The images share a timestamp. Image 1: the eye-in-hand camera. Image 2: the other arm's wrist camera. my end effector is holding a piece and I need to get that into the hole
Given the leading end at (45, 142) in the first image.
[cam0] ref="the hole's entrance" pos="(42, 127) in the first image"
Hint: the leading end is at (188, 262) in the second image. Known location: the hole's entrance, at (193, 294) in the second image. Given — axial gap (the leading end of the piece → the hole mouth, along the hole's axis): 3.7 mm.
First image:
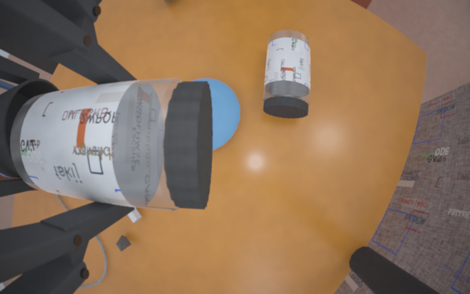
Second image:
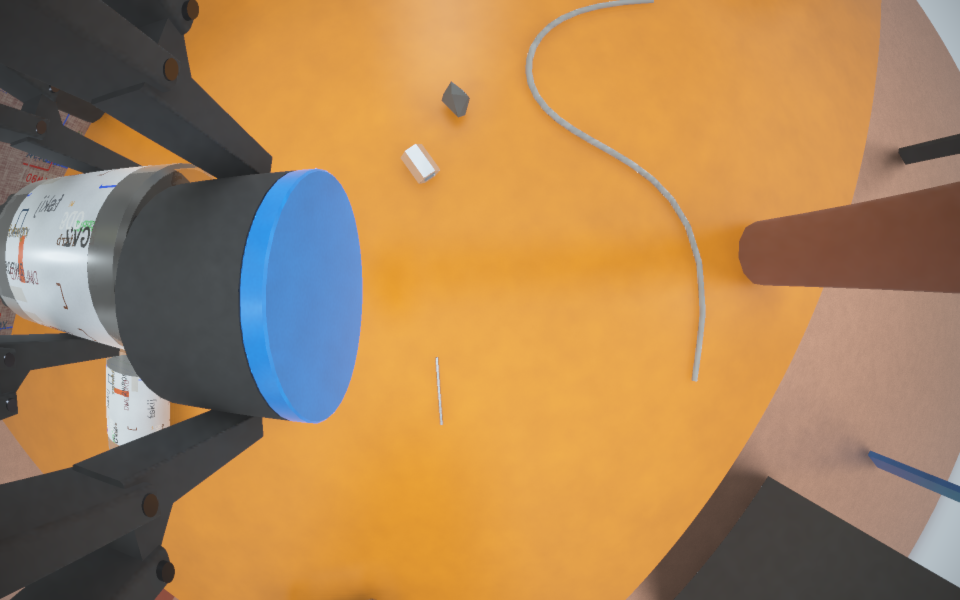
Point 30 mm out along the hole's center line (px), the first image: (68, 122)
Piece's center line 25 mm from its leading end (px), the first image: (67, 142)
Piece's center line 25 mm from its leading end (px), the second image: (141, 258)
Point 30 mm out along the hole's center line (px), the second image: (135, 293)
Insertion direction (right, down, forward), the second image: [1.00, 0.02, -0.01]
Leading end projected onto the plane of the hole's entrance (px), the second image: (196, 262)
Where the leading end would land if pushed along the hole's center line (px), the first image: (42, 142)
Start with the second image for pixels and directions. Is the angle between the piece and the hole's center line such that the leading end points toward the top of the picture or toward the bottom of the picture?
Down
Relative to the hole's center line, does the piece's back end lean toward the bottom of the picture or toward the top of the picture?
Up
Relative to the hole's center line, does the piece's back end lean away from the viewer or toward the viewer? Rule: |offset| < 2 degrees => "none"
none
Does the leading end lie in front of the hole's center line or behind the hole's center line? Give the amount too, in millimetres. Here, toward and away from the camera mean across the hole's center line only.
Behind, 2 mm
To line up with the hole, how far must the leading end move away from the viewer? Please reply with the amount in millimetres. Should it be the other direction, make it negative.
-2
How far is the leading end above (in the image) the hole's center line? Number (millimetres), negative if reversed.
+10
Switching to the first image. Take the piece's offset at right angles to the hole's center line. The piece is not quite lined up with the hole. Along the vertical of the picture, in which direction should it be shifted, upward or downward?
Upward
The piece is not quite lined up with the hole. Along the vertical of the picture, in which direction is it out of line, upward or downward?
Downward
